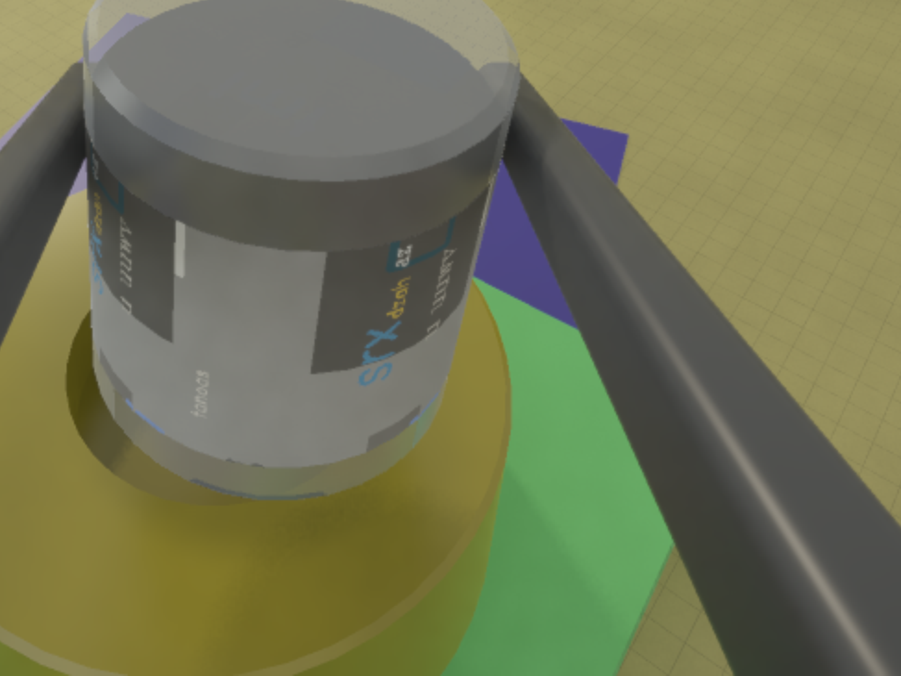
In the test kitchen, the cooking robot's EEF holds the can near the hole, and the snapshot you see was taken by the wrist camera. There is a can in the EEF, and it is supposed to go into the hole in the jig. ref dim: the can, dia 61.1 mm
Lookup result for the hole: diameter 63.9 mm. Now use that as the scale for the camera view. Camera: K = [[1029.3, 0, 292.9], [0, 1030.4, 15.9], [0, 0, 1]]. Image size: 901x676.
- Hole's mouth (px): (225, 356)
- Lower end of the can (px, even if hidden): (271, 343)
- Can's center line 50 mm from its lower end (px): (294, 116)
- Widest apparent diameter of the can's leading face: 330 px
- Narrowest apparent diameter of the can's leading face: 265 px
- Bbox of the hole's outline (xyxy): [66, 239, 381, 505]
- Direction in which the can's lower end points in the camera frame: [-0.08, 0.84, 0.53]
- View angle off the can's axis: 40°
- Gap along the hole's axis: 26 mm
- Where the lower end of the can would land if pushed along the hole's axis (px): (274, 435)

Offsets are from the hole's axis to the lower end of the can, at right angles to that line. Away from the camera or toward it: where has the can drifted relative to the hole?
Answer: Toward it

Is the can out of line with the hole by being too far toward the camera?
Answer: Yes

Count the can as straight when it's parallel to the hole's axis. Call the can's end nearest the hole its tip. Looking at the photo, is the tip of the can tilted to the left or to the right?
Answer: To the left.

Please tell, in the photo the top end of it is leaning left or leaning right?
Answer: right

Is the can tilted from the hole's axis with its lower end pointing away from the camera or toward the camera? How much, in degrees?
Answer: Toward, 1°

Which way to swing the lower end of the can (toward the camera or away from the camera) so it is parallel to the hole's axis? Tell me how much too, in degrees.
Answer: Away, 1°
